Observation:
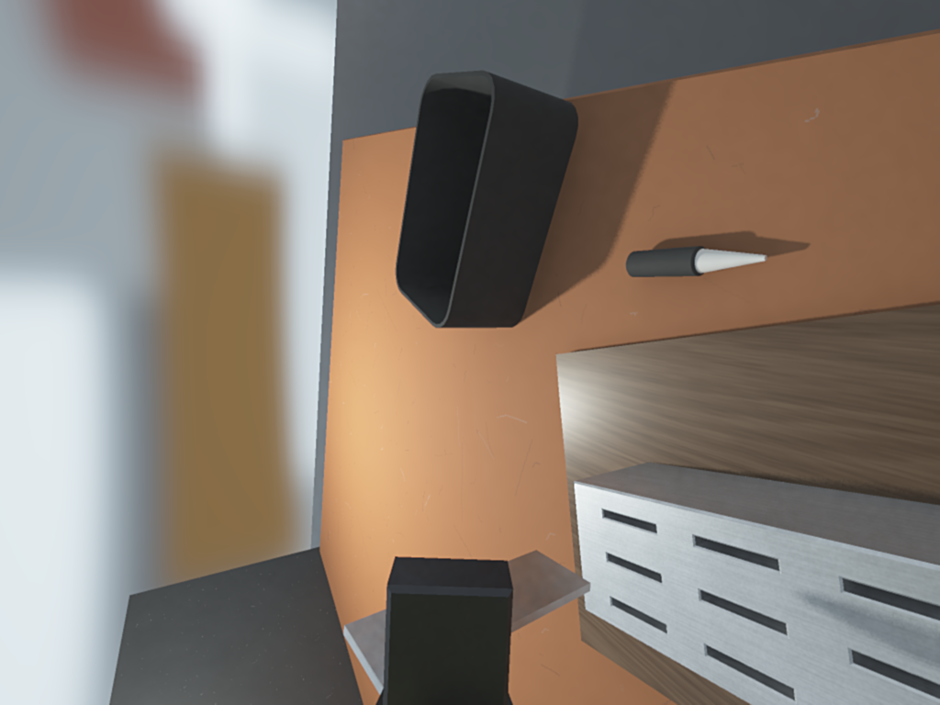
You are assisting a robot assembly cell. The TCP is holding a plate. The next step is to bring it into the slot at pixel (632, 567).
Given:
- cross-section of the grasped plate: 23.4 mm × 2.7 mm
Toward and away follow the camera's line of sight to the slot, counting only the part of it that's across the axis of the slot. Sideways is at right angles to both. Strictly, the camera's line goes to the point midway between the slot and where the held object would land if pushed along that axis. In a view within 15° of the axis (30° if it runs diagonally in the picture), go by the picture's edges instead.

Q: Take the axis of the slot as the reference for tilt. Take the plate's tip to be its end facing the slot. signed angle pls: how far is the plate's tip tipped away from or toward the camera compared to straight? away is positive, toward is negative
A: +6°

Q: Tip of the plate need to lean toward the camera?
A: Yes

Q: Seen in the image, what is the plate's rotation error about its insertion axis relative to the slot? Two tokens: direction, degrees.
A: clockwise 9

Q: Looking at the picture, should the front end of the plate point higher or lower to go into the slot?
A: lower

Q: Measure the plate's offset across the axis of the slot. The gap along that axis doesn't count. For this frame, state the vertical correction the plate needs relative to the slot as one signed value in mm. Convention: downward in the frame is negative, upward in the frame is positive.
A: -7.8 mm

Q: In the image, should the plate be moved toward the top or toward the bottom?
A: Bottom
